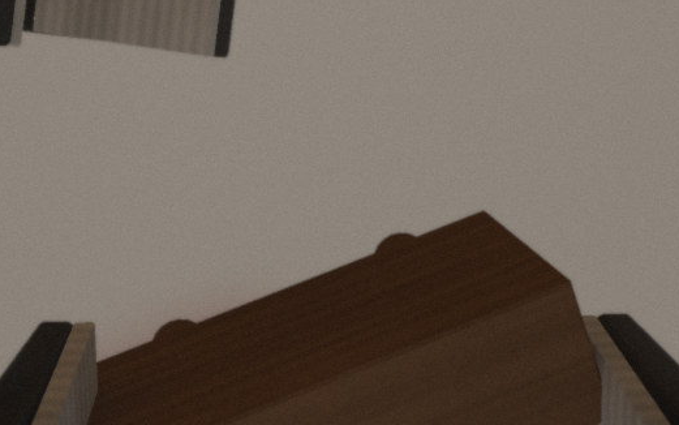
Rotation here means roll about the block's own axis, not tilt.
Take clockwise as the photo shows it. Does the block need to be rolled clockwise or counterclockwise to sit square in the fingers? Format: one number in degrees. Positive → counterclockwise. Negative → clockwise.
-18
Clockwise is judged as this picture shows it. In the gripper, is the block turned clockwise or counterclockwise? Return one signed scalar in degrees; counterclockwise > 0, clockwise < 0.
18
